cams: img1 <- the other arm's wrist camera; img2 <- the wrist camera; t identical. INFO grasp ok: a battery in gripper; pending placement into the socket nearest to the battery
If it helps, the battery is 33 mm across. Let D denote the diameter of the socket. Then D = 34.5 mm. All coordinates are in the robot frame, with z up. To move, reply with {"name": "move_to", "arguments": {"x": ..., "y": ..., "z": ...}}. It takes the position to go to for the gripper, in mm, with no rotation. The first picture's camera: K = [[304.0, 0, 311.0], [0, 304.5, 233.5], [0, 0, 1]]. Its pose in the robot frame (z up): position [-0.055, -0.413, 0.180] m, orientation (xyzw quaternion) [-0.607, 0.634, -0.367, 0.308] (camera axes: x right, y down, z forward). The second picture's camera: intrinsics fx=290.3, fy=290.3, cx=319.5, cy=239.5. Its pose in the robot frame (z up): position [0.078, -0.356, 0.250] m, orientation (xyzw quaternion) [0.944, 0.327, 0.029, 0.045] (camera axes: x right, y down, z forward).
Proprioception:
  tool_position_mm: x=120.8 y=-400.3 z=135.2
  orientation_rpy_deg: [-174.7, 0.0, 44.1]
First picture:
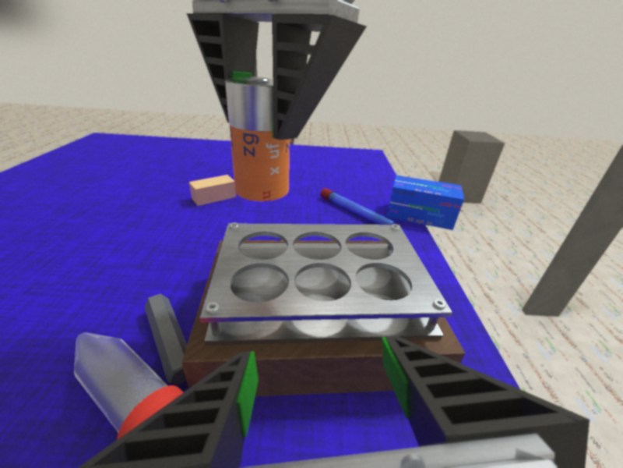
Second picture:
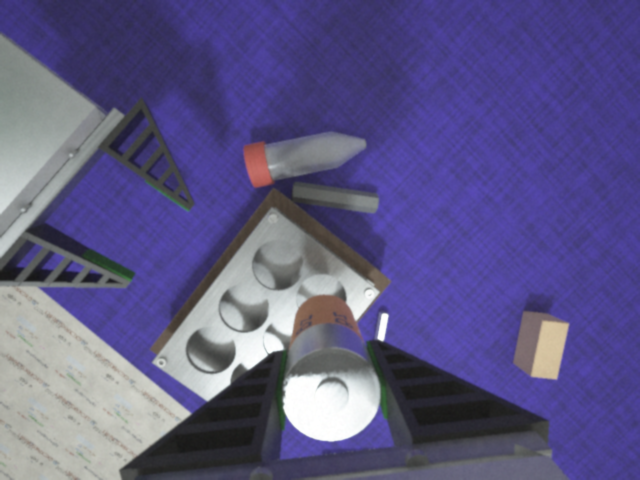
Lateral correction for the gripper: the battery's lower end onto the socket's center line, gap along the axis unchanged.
{"name": "move_to", "arguments": {"x": 120.3, "y": -399.9, "z": 135.2}}
